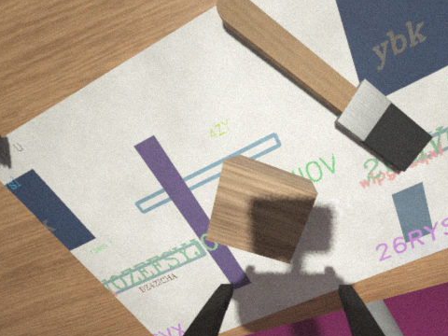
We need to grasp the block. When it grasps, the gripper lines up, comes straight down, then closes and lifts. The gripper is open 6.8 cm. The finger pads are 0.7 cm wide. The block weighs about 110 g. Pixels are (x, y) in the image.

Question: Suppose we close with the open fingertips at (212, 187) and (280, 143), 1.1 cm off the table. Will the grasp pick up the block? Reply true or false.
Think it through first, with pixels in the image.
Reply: Way in: clear.
The fingers overlap it by 3.8 cm from their tips.
They meet a corner or a slope.
That's too steep for friction to hold.
Answer: false
